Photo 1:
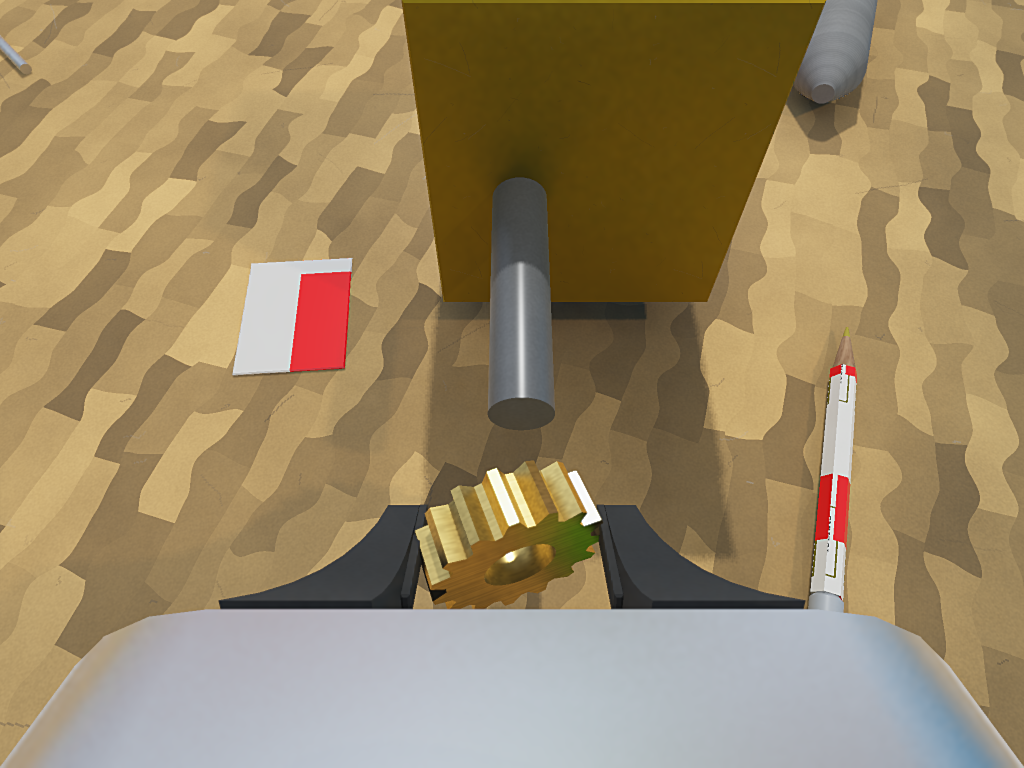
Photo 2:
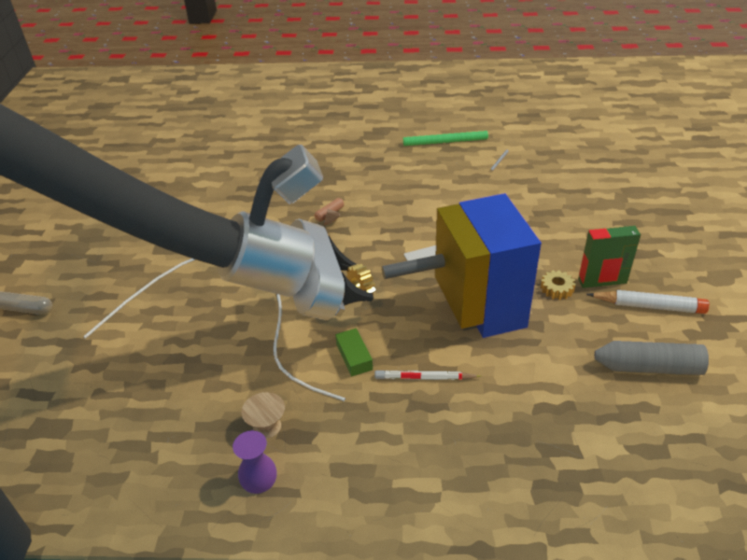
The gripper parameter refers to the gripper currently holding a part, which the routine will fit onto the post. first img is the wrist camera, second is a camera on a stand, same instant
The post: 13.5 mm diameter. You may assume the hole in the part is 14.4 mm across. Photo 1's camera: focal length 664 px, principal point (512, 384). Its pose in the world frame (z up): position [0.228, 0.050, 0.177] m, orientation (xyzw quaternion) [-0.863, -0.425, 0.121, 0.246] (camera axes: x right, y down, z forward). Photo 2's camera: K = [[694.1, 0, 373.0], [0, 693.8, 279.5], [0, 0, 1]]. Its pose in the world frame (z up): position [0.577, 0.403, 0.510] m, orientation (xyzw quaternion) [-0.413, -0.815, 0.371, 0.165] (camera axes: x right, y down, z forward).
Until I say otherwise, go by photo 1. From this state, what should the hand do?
Swing the part's rear end 21 degrees to the left and 8 degrees away from the viewer, pivoting on its leading end. Move the part 4.2 mm to the right and 8.8 mm toward the viewer. Then guide it straight on.
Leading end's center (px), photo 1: (500, 515)
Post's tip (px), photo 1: (521, 414)
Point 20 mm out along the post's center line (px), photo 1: (522, 509)
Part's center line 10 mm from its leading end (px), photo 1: (518, 559)
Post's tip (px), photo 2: (383, 272)
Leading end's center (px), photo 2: (364, 280)
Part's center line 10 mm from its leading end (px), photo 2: (356, 283)
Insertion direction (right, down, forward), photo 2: [0.96, -0.20, 0.17]
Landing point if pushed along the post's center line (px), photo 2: (382, 276)
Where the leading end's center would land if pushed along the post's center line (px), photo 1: (500, 434)
